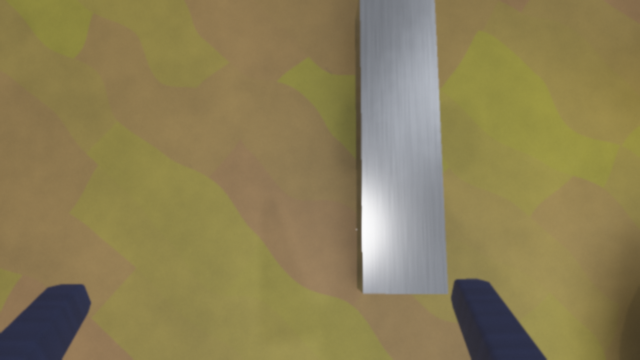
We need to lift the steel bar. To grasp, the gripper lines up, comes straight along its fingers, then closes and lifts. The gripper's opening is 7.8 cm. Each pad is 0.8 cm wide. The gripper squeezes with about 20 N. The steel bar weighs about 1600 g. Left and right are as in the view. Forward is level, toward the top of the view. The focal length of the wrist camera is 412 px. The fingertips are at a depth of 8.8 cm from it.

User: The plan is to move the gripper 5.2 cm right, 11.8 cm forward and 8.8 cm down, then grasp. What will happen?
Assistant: The fingers miss it, and close on air.

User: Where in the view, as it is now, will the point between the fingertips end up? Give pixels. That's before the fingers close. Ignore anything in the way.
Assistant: (406, 18)

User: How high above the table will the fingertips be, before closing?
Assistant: 5.8 cm

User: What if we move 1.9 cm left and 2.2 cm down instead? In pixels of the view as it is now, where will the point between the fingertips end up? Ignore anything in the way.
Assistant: (207, 284)

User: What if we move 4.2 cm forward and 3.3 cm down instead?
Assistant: (285, 144)

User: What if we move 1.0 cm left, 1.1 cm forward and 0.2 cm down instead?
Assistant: (228, 238)

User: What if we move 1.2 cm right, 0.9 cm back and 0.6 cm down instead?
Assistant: (326, 331)

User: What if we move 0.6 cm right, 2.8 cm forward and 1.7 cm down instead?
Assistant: (302, 177)

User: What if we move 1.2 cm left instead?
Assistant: (214, 292)
